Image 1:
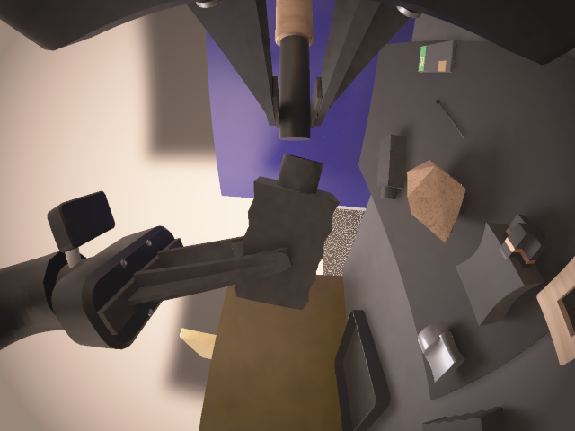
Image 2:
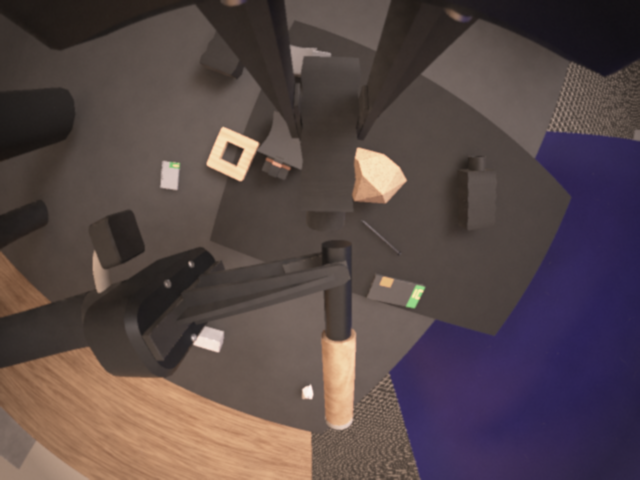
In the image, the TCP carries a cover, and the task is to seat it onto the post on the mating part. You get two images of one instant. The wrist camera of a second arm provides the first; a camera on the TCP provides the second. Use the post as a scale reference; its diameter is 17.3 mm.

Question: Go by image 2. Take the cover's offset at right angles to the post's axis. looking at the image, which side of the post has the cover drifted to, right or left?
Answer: left
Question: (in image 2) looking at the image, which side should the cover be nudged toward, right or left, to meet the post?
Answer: right
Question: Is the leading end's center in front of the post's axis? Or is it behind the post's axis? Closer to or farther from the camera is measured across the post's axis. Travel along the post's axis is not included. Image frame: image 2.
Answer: Behind
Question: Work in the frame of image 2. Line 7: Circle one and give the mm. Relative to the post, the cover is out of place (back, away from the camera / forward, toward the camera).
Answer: Back, away from the camera, 4.5 mm
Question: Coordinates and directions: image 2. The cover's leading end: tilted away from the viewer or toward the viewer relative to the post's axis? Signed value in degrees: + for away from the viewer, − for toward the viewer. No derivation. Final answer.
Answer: 13
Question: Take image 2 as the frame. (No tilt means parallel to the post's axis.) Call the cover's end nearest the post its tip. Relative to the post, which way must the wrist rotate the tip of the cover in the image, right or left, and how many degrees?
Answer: Right, 4 degrees
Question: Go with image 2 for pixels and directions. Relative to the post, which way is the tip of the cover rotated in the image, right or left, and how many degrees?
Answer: Left, 4 degrees
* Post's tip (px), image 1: (294, 139)
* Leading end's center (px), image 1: (303, 158)
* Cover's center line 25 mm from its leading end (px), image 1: (293, 202)
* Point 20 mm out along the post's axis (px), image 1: (294, 174)
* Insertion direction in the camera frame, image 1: [0.00, -0.98, -0.22]
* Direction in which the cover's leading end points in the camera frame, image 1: [0.23, -0.93, -0.27]
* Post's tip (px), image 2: (336, 243)
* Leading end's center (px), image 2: (325, 223)
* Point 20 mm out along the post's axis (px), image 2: (335, 208)
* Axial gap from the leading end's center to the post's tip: 11.1 mm
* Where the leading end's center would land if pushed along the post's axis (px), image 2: (326, 242)
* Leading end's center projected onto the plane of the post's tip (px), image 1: (303, 138)
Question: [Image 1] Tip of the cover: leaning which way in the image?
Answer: Right
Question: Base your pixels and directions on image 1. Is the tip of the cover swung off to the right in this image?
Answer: Yes.
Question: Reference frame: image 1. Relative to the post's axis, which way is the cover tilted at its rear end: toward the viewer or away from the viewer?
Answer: Away
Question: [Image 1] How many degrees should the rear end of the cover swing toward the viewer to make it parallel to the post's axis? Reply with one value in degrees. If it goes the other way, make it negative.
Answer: 3
